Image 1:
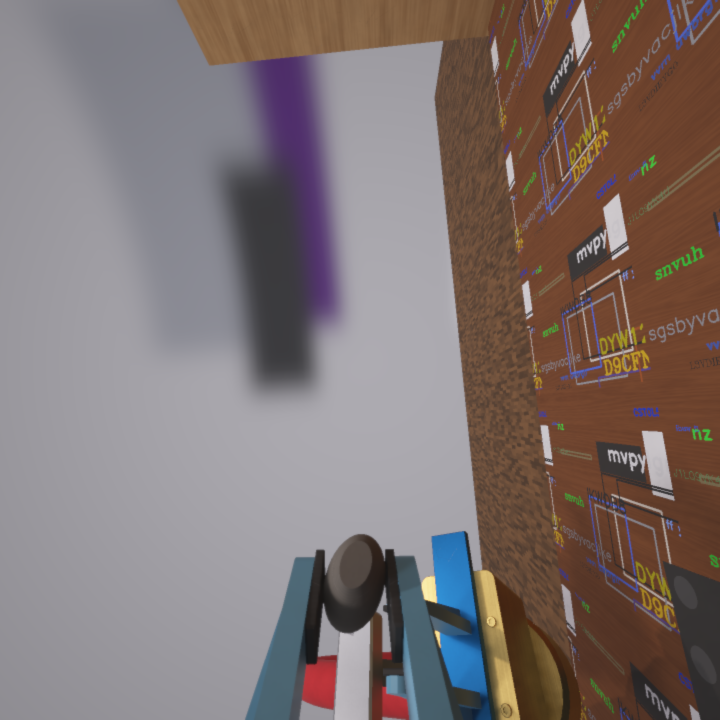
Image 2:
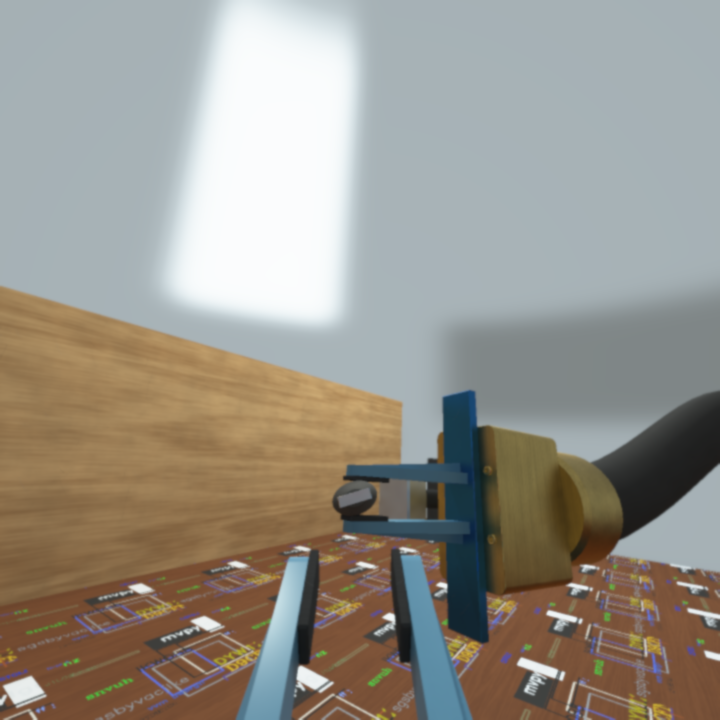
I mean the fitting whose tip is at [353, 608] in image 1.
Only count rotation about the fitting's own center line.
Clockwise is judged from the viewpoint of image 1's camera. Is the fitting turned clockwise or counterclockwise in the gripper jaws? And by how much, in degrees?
Clockwise, 19 degrees
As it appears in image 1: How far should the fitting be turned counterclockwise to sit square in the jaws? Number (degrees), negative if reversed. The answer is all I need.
19
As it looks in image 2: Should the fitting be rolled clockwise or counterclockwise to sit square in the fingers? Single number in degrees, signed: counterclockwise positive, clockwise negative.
-19
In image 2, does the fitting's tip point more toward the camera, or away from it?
Toward
